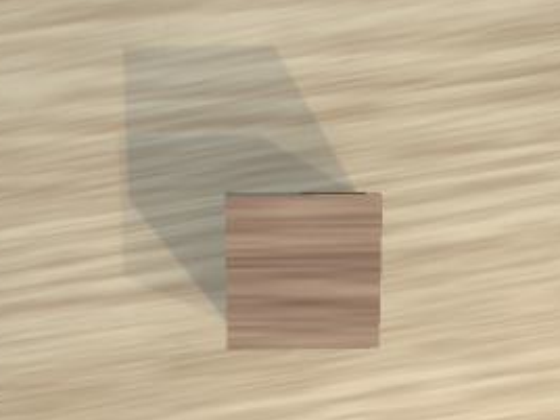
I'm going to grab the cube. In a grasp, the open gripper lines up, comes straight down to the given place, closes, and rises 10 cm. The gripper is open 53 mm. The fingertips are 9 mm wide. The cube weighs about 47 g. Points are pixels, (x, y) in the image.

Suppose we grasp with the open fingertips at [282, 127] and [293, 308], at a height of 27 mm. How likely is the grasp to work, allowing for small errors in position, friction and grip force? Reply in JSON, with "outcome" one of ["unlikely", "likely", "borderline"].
{"outcome": "unlikely"}
